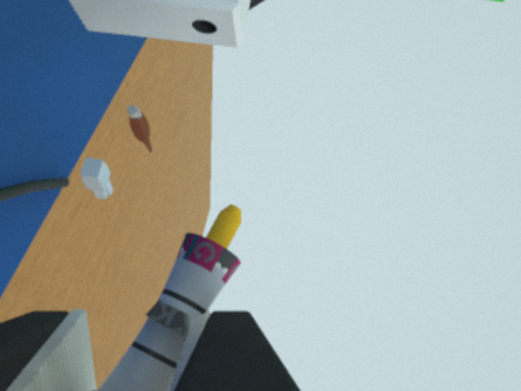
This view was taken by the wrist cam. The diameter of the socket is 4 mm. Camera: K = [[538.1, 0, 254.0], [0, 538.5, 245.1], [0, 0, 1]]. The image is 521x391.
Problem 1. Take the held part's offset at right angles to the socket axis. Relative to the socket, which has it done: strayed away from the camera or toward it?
toward
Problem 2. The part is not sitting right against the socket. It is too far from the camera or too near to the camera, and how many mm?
Too near to the camera, by 3.1 mm.
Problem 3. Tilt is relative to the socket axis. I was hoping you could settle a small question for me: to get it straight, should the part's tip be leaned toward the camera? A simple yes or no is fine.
Yes
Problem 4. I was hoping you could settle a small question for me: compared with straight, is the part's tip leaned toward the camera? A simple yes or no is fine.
No
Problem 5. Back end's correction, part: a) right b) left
a
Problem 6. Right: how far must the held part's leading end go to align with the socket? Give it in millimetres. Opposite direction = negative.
-8.9
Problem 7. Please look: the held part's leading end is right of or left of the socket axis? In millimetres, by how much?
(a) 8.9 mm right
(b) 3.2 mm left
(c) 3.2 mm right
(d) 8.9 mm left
a
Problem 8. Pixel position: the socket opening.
(204, 27)
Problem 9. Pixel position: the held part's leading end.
(235, 208)
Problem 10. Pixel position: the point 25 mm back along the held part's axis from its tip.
(150, 363)
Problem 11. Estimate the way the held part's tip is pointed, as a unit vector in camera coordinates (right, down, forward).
[0.45, -0.86, 0.26]
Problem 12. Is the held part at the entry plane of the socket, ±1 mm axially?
no
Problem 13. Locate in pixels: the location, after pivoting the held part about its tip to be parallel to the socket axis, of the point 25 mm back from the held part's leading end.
(209, 381)
